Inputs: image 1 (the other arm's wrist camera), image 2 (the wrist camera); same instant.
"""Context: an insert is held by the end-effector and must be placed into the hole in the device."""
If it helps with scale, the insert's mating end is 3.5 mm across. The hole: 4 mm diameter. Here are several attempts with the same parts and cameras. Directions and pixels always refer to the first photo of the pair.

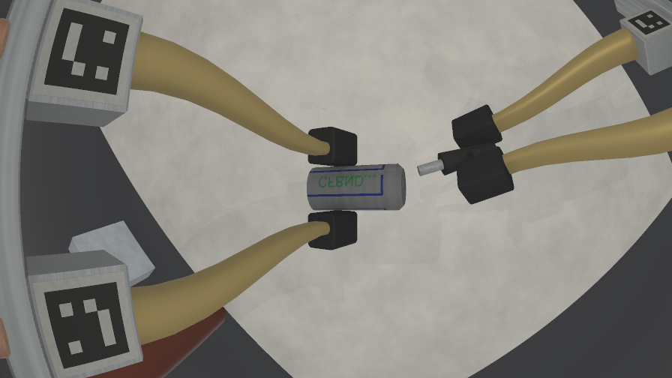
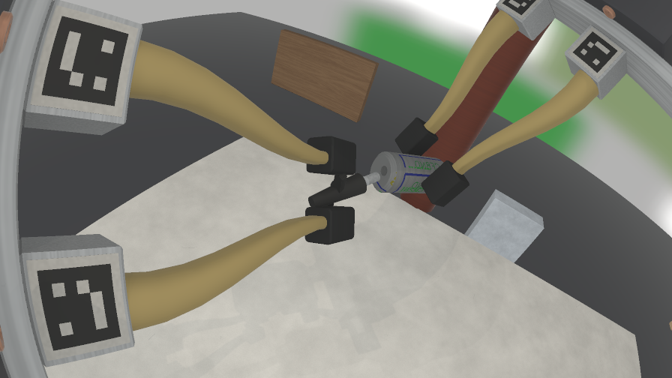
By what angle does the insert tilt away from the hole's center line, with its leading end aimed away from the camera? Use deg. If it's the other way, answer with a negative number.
-14

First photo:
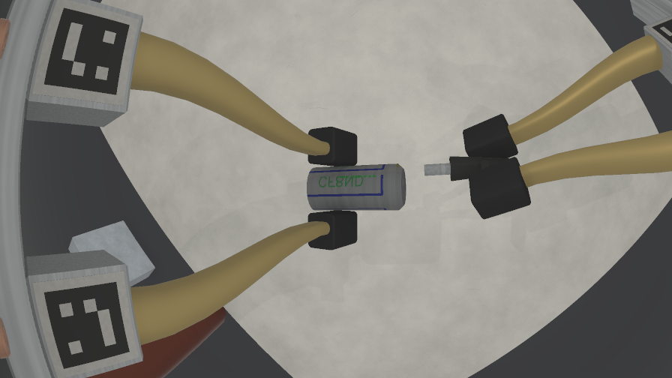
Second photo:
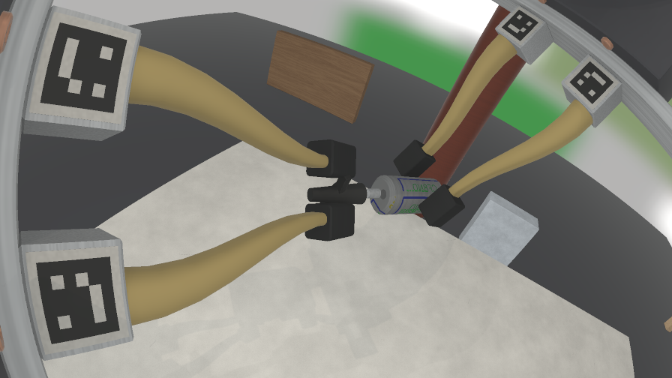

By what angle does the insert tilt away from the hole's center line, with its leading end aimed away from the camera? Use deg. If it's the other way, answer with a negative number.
-1

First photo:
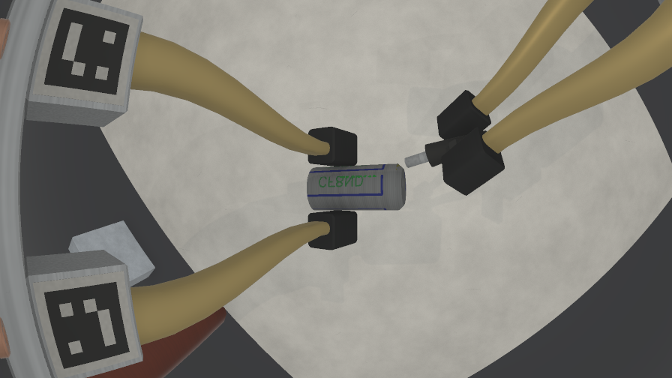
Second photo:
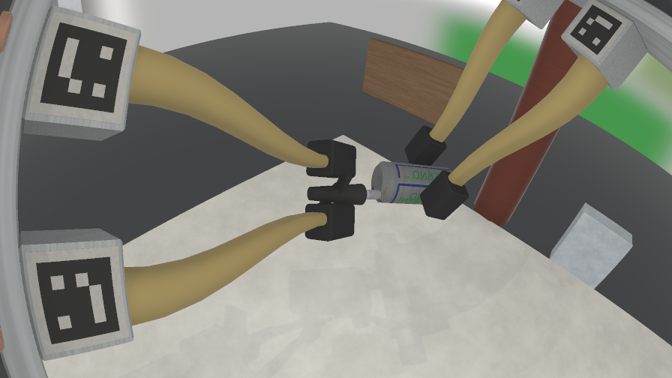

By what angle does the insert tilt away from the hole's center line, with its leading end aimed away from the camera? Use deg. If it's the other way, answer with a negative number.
12

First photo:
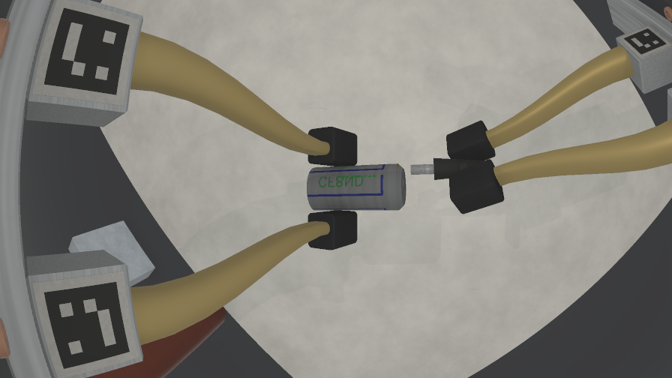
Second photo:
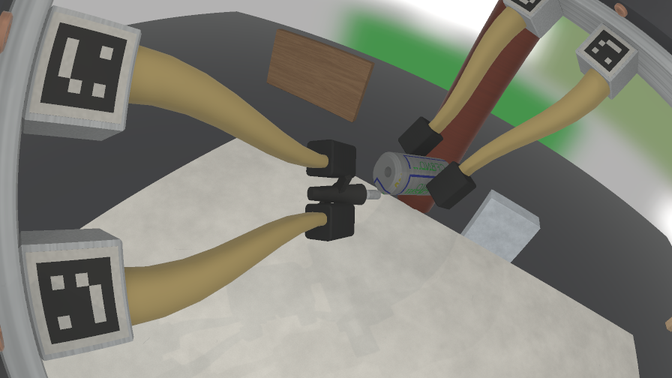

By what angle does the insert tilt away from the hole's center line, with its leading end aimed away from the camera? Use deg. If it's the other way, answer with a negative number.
0

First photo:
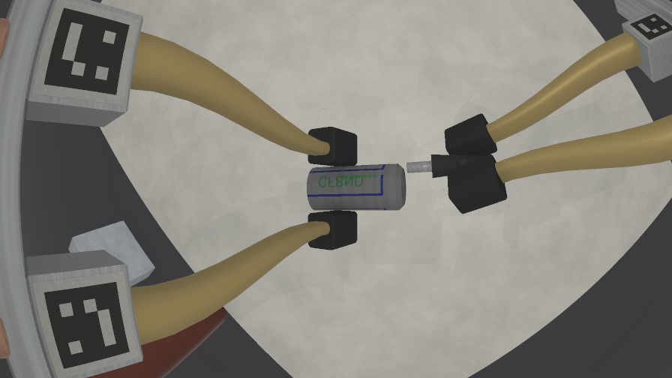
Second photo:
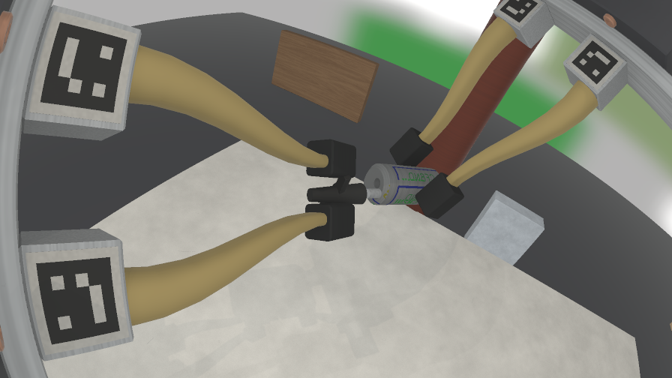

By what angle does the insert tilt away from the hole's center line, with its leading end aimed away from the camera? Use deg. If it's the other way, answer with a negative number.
-1

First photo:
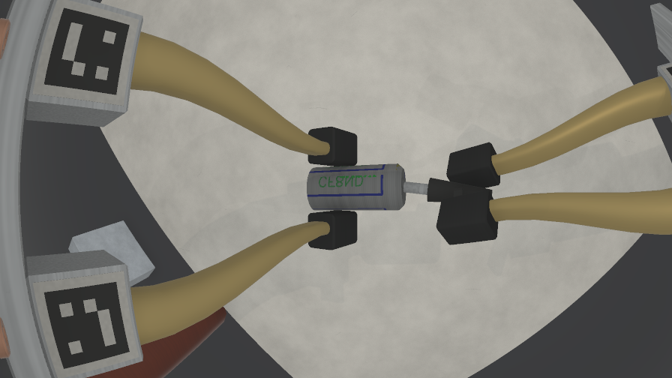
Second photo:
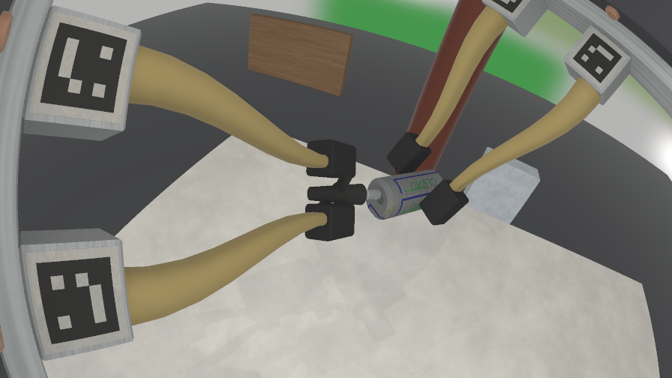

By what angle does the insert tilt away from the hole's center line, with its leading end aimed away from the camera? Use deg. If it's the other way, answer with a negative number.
6
